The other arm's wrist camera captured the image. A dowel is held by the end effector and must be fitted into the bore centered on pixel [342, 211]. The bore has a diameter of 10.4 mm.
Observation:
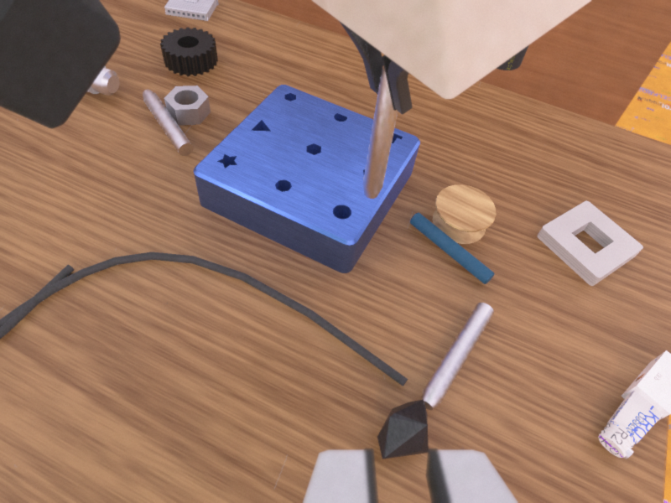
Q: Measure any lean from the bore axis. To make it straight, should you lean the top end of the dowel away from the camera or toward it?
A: toward
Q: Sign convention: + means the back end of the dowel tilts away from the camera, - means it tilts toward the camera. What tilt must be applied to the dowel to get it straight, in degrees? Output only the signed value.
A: -10
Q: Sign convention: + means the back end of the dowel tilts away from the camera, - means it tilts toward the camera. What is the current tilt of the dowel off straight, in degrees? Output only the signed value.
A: +10
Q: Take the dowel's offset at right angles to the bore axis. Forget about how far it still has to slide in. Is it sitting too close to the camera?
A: Yes
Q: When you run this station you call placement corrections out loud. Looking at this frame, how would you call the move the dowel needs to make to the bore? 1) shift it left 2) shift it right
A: 1
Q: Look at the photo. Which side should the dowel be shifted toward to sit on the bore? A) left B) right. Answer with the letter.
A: A
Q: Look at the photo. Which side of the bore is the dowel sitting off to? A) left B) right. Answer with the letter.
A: B
